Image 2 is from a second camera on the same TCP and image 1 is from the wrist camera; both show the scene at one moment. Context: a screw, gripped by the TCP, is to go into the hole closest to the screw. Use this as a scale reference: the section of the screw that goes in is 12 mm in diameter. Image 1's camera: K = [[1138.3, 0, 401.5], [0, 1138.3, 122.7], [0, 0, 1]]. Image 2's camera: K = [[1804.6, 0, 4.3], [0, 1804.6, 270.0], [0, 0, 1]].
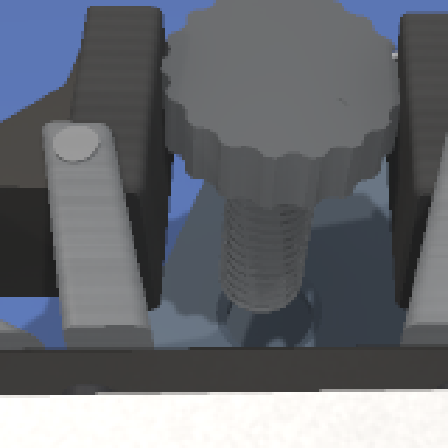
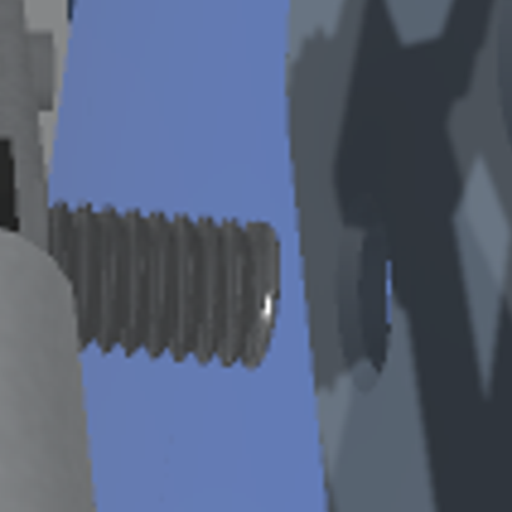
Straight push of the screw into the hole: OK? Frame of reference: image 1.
Not yet. Swing the screw's back end 4 deg left and 5 deg closer to the camera, pivoting on its tip. Shift the screw 1.2 mm right and 0.7 mm closer to the camera. Then slide it straight in.
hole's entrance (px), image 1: (269, 310)
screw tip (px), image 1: (260, 280)
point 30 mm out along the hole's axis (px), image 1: (269, 193)
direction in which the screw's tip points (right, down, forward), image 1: [-0.16, 0.69, 0.70]
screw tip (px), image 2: (263, 296)
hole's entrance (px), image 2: (362, 292)
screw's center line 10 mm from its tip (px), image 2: (137, 282)
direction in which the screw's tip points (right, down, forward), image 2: [0.99, 0.11, 0.08]
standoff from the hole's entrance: 7.5 mm
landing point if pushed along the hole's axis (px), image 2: (357, 295)
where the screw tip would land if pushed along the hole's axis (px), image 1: (261, 306)
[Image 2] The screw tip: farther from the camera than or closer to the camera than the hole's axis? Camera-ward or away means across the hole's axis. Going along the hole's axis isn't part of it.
farther
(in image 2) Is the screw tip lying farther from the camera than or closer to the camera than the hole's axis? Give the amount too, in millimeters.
1.4 mm farther
